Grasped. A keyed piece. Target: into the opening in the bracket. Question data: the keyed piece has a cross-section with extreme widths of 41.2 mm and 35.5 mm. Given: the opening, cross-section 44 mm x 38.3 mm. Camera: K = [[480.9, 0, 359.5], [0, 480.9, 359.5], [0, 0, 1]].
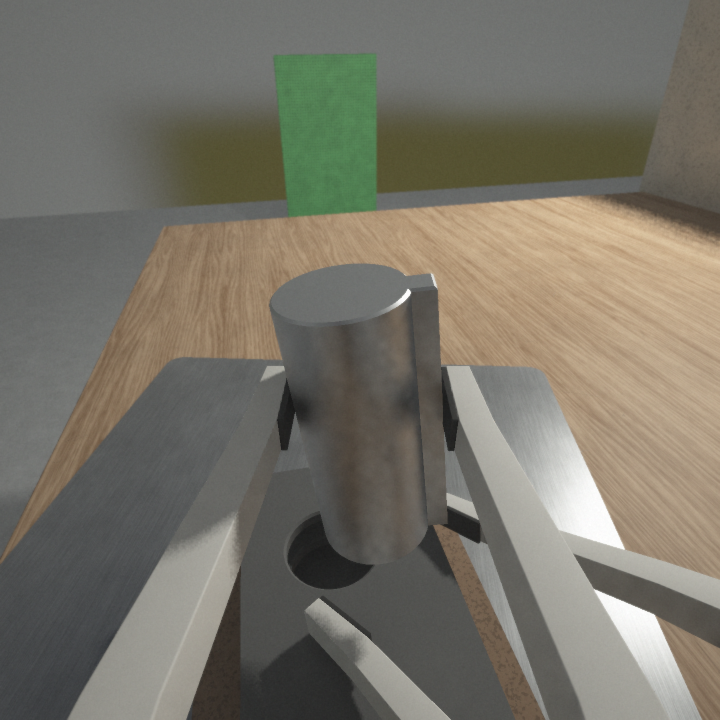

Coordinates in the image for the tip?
(376, 519)
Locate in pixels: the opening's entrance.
(331, 546)
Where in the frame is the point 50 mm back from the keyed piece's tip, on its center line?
(357, 401)
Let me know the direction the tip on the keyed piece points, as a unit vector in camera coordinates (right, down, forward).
[0.12, 0.84, 0.53]
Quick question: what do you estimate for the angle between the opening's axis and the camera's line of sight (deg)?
38 deg
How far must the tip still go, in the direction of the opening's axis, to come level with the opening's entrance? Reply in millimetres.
40.2 mm
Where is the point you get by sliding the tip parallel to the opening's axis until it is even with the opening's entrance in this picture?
(376, 591)
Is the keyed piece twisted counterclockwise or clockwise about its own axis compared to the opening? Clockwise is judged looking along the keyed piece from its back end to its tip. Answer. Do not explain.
clockwise
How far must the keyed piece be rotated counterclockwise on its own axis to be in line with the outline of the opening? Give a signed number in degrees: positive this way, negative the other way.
13
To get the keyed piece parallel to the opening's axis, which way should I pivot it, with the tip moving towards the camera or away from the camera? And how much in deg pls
towards, 1 deg
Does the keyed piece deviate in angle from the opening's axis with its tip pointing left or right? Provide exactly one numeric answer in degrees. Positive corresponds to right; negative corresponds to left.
6
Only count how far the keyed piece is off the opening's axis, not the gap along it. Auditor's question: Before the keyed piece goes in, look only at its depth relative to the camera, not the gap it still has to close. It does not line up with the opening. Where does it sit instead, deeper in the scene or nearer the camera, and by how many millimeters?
Nearer the camera, 21.8 mm
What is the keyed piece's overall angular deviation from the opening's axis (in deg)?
6 deg
